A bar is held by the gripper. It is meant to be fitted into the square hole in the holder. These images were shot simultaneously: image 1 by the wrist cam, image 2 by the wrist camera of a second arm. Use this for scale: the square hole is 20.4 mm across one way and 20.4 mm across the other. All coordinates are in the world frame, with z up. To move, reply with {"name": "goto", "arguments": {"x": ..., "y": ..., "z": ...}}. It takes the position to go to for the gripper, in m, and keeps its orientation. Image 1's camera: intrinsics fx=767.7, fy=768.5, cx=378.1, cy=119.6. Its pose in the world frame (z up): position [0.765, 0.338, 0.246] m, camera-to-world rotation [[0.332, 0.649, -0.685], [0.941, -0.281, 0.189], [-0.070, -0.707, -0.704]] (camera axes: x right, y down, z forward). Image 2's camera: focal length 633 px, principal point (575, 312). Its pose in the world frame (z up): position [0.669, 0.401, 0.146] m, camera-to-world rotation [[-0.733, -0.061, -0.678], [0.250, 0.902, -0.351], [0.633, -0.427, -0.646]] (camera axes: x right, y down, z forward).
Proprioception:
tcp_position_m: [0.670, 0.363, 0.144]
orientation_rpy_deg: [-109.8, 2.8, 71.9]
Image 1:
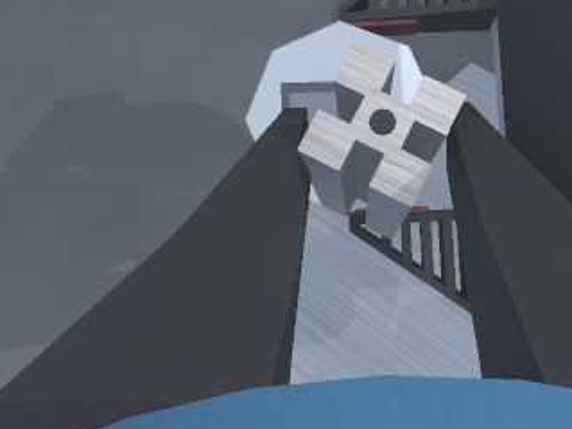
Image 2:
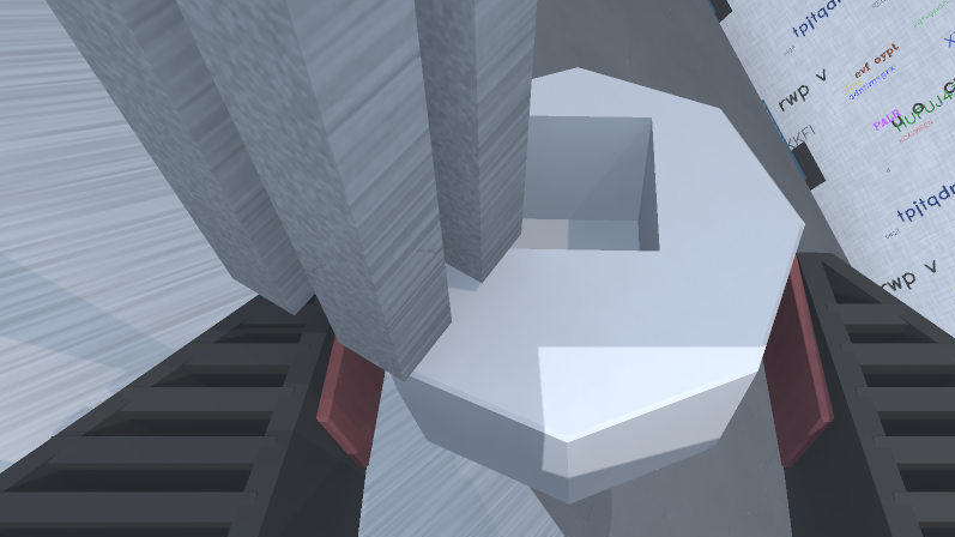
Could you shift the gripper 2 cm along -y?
{"name": "goto", "arguments": {"x": 0.670, "y": 0.343, "z": 0.144}}
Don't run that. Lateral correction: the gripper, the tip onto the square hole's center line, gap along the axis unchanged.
{"name": "goto", "arguments": {"x": 0.653, "y": 0.355, "z": 0.156}}
